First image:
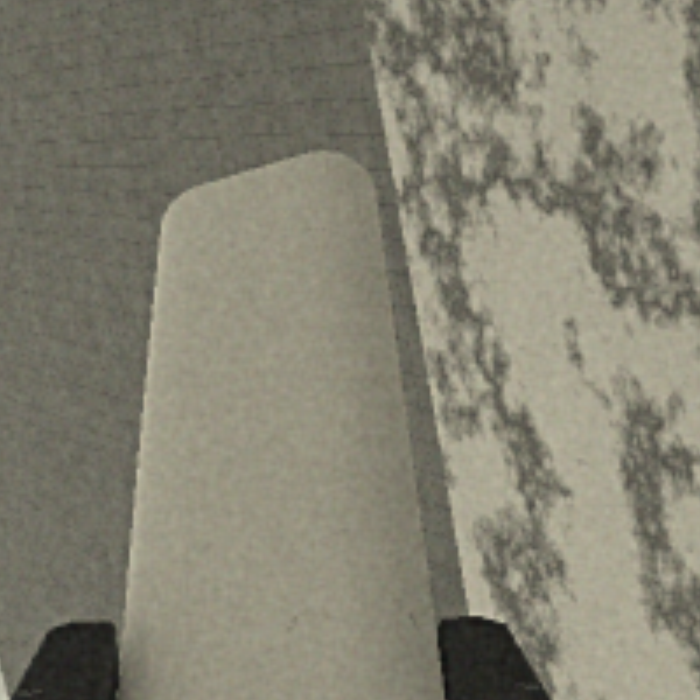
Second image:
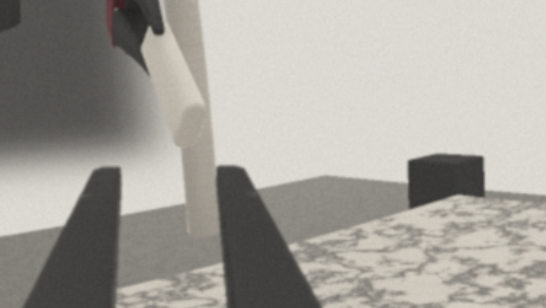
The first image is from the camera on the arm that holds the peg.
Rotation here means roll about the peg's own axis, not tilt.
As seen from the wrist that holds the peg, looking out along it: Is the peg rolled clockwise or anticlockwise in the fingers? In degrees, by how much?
Anticlockwise, 18°
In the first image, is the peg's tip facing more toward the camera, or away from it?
Away
